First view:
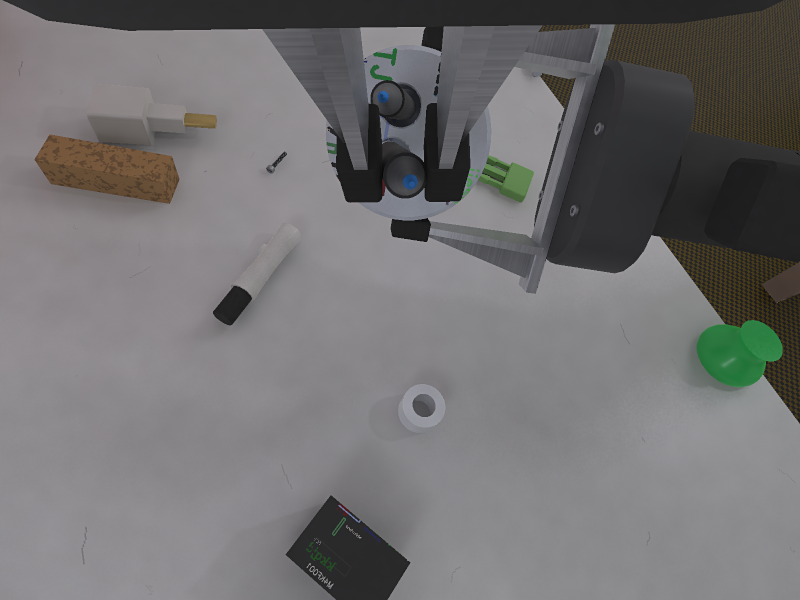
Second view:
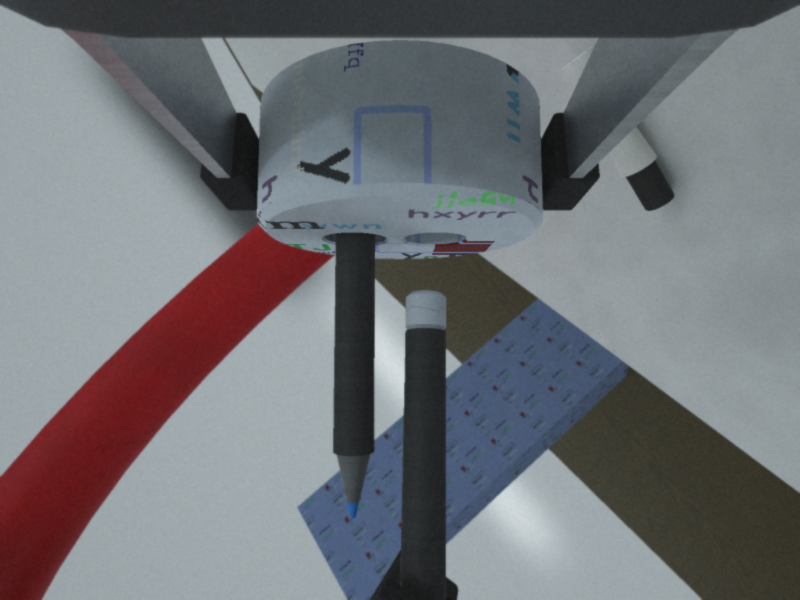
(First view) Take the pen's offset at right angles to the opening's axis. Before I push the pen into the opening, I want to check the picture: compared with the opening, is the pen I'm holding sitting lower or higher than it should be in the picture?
higher
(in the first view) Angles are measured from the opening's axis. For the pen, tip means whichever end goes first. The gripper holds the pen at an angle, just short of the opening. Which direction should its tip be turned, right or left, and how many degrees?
Right, 8 degrees
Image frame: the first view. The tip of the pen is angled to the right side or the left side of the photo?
It is angled to the left side.
